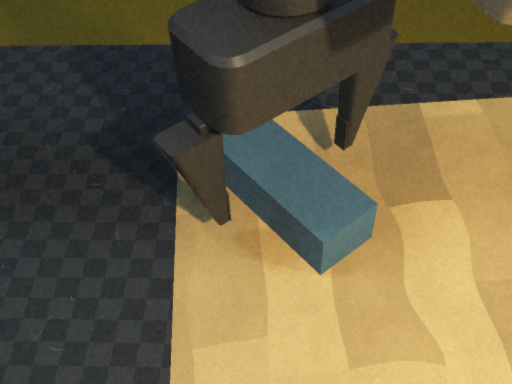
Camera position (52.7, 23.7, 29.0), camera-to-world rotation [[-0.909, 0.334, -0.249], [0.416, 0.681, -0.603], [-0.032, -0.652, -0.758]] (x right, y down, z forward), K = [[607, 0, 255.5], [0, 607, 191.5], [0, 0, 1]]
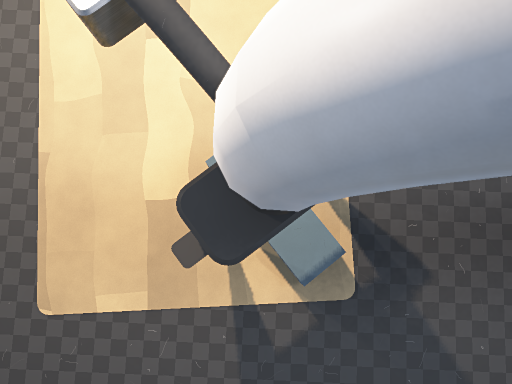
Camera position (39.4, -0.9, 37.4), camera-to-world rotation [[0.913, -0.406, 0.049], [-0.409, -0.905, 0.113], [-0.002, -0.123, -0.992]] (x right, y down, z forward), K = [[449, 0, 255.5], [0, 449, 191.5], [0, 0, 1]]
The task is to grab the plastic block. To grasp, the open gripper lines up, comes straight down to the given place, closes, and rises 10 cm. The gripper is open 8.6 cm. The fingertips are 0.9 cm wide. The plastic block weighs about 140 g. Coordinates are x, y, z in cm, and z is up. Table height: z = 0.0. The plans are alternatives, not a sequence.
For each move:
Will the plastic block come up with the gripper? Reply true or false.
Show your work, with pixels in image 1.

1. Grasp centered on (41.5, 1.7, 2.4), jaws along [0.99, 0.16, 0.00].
Open fingertips: (226, 200) and (343, 138)
Their height above the table: 2.4 cm
Way in: clear.
The fingers overlap it by 0.7 cm from their tips.
Width at the pads: 4.1 cm
Once gripped, the pads press on it about 5° from head-on.
Weight: about 140 g
Center of mass: (277, 178), 0.3 cm horizontally from the middle of where it's gripped
The pads can hold that.
Answer: true

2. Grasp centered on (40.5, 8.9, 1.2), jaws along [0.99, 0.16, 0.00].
Open fingertips: (299, 303) and (421, 227)
Their height above the table: 1.2 cm
Way in: clear.
Between the pads: nothing. They close 0.9 cm to the side of it.
Answer: false

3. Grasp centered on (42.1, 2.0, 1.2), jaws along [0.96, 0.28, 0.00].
Open fingertips: (224, 226) and (329, 153)
Their height above the table: 1.2 cm
Way in: clear.
The fingers overlap it by 1.9 cm from their tips.
Width at the pads: 4.0 cm
Once gripped, the pads press on it head-on.
Weight: about 140 g
Center of mass: (277, 178), 0.5 cm horizontally from the middle of where it's gripped
The pads can hold that.
Answer: true

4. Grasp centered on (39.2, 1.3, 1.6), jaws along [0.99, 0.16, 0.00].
Open fingertips: (260, 192) and (370, 133)
Their height above the table: 1.6 cm
Way in: a finger hits the plastic block at (262, 180).
Answer: false

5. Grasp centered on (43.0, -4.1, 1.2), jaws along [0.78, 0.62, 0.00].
Open fingertips: (194, 173) and (257, 92)
Their height above the table: 1.2 cm
Way in: clear.
The fingers overlap it by 1.9 cm from their tips.
They meet a corner or a slope.
That's too steep for friction to hold.
Answer: false

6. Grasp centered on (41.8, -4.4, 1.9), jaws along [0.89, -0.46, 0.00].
Open fingertips: (177, 113) and (307, 114)
Their height above the table: 1.9 cm
Way in: clear.
The fingers overlap it by 1.2 cm from their tips.
They meet a corner or a slope.
That's too steep for friction to hold.
Answer: false

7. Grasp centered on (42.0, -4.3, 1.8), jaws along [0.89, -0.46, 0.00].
Open fingertips: (174, 117) and (304, 118)
Their height above the table: 1.8 cm
Way in: clear.
The fingers overlap it by 1.3 cm from their tips.
They meet a corner or a slope.
That's too steep for friction to hold.
Answer: false

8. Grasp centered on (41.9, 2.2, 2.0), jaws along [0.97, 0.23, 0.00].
Open fingertips: (226, 215) and (338, 147)
Their height above the table: 2.0 cm
Way in: clear.
The fingers overlap it by 1.1 cm from their tips.
Width at the pads: 4.0 cm
Once gripped, the pads press on it head-on.
Weight: about 140 g
Center of mass: (277, 178), 0.7 cm horizontally from the middle of where it's gripped
The pads can hold that.
Answer: true
